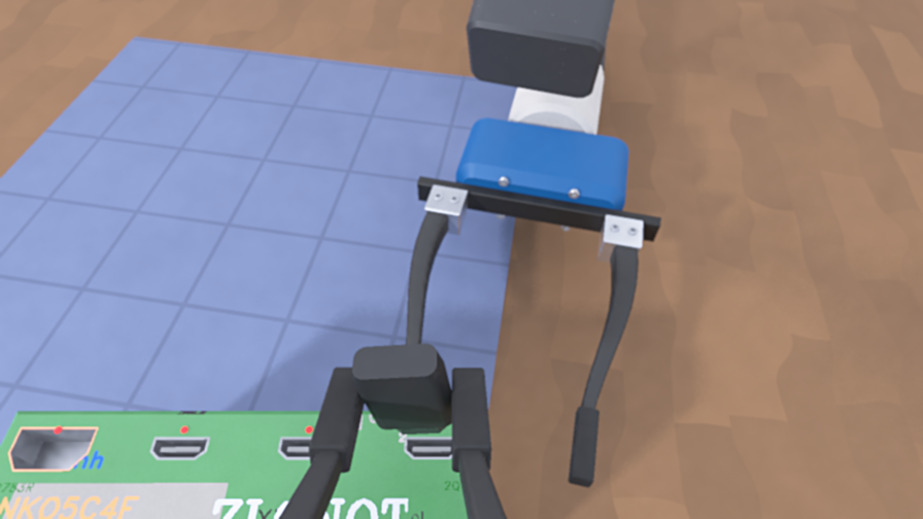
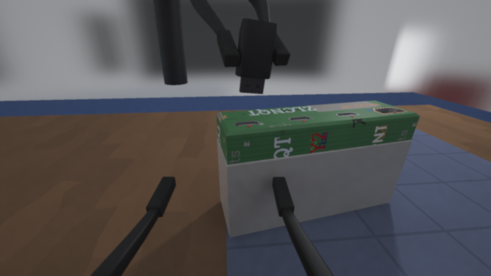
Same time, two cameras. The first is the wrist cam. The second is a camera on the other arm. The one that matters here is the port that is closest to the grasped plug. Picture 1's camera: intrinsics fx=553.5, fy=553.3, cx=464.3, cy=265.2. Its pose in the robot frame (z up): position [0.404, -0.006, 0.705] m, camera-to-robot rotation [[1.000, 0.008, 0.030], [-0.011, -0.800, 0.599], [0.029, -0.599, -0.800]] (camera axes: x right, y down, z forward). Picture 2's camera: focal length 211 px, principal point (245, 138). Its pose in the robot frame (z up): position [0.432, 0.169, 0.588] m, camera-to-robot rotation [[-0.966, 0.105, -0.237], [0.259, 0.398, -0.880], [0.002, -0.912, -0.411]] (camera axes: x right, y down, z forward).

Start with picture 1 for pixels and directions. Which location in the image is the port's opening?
(431, 448)
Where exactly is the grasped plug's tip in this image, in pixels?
(421, 426)
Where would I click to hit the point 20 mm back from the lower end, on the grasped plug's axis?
(408, 395)
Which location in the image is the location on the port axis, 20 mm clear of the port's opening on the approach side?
(430, 422)
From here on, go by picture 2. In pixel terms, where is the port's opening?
(246, 123)
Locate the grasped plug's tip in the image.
(250, 92)
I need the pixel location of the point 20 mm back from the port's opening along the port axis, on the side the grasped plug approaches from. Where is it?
(247, 91)
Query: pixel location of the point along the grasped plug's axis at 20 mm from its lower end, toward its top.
(255, 56)
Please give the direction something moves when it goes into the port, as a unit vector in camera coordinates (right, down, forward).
[0.00, 0.91, 0.41]
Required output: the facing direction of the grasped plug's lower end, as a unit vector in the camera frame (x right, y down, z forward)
[-0.12, 0.92, 0.38]
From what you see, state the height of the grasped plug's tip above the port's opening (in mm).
18.9
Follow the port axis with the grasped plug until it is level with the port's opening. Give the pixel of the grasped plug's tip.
(250, 122)
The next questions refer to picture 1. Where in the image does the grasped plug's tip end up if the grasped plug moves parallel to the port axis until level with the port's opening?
(423, 449)
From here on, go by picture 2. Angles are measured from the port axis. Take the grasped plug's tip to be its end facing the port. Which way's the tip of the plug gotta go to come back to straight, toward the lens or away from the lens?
Away
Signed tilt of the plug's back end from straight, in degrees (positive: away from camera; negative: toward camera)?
+2°
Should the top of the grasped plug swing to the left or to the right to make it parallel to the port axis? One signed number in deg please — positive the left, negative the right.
+7
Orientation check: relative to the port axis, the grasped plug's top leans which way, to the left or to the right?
Right
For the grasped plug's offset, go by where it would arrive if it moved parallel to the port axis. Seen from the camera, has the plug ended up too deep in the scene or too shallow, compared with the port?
Too deep
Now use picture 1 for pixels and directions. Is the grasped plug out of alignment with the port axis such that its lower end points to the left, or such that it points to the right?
Right
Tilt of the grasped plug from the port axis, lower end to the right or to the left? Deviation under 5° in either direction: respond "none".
Right
